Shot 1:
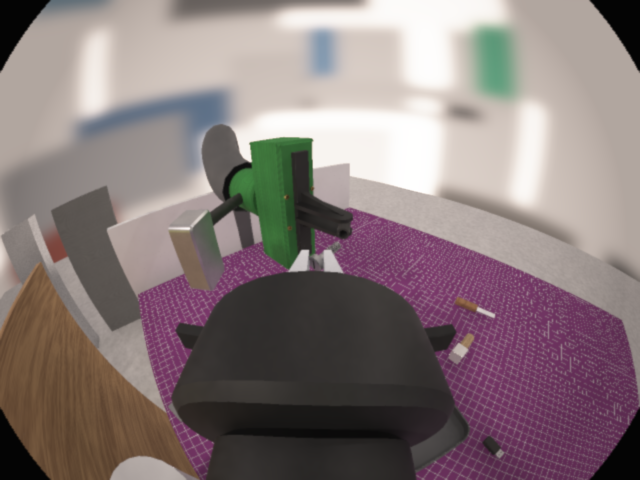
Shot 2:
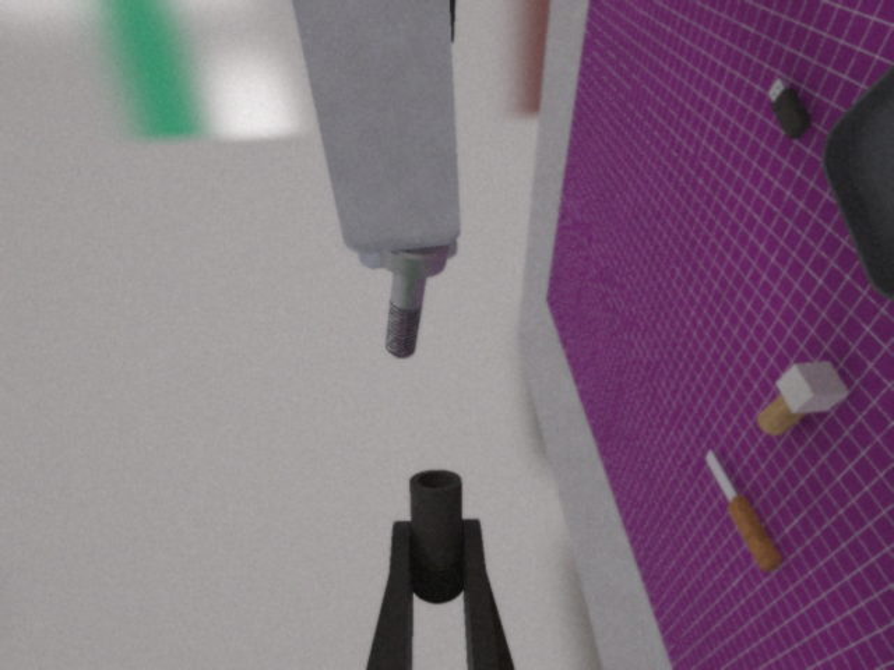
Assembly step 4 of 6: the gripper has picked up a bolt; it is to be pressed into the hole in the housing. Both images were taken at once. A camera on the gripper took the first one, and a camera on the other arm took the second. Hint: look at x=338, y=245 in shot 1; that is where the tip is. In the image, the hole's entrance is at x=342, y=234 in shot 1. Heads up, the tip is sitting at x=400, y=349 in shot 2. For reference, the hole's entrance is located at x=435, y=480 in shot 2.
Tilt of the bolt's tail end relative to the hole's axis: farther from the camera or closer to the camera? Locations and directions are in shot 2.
closer
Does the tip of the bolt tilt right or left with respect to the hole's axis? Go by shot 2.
left
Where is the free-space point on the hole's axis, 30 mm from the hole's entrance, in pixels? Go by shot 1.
x=339, y=254
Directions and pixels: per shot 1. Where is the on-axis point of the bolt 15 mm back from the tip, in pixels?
x=323, y=256
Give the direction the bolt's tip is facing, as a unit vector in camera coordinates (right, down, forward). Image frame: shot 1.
[0.68, -0.51, 0.53]
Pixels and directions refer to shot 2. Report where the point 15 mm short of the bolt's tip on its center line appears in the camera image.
x=408, y=285
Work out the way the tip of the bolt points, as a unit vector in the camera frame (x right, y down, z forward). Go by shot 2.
[-0.15, 0.75, 0.65]
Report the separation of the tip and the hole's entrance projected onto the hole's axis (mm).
27.1
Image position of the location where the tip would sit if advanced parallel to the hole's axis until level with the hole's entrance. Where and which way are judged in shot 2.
x=404, y=483
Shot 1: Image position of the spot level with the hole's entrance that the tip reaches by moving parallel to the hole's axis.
x=341, y=227
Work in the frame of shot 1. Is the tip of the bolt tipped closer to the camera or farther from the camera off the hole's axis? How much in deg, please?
15° closer
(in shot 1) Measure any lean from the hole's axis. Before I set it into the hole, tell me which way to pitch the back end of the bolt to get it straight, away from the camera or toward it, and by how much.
Toward the camera by 15°
